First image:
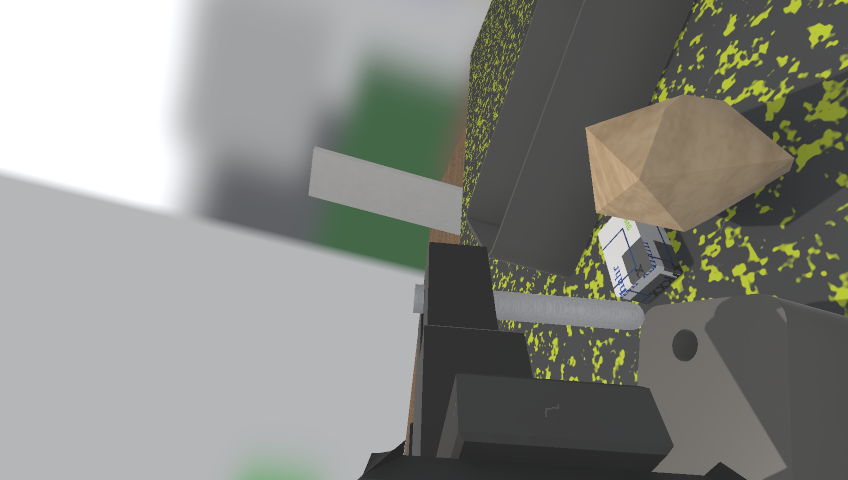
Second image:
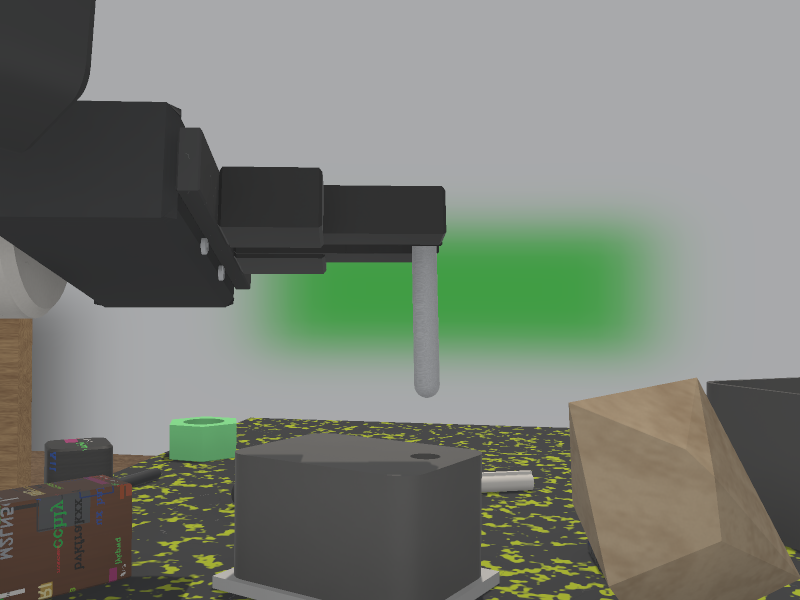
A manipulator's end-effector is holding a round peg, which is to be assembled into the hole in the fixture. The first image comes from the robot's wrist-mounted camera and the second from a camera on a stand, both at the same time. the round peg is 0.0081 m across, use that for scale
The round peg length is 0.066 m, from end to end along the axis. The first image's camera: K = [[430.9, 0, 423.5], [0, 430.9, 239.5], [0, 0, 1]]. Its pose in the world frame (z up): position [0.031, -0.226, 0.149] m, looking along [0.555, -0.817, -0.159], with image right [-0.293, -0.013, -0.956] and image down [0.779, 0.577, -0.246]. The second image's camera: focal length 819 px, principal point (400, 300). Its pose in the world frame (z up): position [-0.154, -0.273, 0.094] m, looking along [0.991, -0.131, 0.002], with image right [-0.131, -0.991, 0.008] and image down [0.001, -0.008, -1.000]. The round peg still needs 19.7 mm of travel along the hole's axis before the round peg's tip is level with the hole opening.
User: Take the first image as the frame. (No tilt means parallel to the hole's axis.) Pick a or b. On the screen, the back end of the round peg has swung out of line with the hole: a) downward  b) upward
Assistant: a

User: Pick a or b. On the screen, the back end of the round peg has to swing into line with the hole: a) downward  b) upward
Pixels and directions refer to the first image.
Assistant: b

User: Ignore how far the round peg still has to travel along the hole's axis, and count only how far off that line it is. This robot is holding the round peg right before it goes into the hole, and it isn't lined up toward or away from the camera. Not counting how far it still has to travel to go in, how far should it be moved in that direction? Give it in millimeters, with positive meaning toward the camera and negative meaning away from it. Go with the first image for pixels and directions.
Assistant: -5.0 mm

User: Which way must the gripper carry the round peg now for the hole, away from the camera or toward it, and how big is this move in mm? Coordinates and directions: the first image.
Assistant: Away from the camera, 5.0 mm.

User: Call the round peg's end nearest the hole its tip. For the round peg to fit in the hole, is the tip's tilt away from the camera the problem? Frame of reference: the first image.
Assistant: No

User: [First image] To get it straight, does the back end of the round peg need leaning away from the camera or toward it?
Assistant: Toward the camera
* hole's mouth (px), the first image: (684, 345)
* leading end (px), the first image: (642, 317)
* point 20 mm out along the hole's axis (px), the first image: (626, 331)
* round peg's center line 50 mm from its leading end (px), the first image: (469, 302)
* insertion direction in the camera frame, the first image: [0.96, 0.25, 0.16]
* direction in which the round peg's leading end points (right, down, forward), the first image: [1.00, 0.09, 0.04]
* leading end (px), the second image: (427, 397)
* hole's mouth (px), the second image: (425, 456)
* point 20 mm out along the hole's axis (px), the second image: (425, 394)
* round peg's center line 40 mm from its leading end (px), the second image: (424, 273)
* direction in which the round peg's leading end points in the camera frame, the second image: [0.01, 0.98, -0.20]
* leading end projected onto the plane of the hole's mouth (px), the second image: (426, 460)
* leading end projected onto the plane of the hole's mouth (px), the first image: (700, 331)

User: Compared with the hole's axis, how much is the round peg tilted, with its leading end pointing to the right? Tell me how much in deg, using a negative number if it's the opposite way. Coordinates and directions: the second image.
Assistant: 2

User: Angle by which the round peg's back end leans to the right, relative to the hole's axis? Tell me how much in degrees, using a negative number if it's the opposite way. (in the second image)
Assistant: -2
